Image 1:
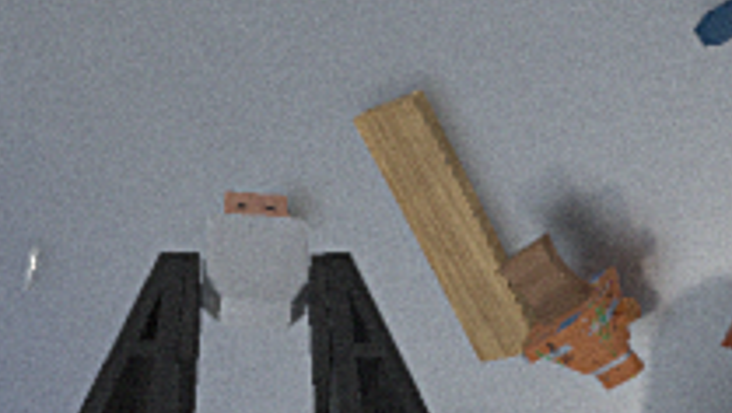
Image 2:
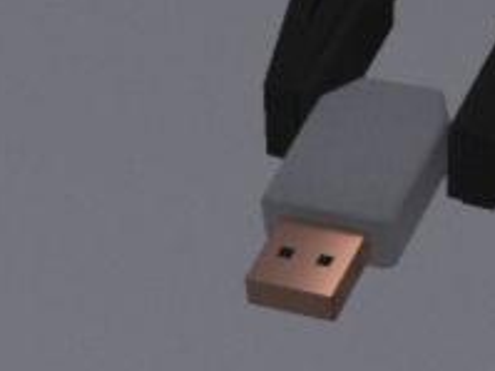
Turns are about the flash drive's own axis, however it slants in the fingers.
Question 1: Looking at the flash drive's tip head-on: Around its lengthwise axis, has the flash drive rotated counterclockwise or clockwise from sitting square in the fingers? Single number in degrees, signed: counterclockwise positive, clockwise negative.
5
